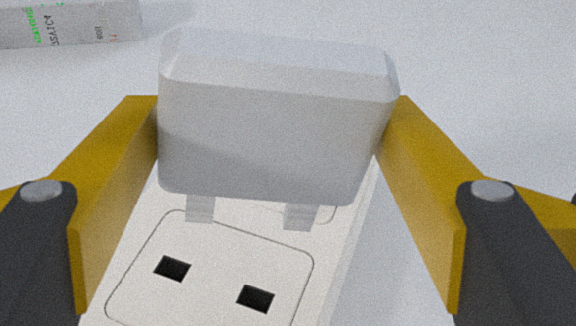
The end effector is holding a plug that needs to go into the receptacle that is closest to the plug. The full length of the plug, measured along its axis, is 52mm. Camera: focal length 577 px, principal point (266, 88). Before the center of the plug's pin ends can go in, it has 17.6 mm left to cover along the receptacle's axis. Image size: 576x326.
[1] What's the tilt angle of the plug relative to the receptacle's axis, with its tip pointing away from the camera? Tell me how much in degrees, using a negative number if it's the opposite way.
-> 7
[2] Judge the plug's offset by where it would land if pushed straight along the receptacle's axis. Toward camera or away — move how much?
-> 3.8 mm toward the camera.
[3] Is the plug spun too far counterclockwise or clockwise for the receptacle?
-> Counterclockwise
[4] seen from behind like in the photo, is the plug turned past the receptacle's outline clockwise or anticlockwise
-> anticlockwise
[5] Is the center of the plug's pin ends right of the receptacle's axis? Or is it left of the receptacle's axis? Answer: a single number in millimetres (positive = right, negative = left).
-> 9.1
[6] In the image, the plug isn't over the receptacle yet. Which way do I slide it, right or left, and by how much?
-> Left, 9.1 mm
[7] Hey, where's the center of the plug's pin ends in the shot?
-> (248, 220)
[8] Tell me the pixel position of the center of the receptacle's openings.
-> (212, 283)
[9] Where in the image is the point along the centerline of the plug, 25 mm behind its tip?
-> (262, 152)
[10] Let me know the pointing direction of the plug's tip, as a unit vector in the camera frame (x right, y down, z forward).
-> [-0.14, 0.70, 0.70]
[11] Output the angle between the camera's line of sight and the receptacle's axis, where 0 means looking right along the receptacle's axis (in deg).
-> 33°
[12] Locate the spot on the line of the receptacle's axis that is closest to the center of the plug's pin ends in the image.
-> (208, 237)
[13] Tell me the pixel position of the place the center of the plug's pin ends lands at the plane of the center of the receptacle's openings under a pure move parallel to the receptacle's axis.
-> (249, 266)
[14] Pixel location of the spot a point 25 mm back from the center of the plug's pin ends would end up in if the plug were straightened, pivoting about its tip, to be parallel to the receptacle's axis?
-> (245, 140)
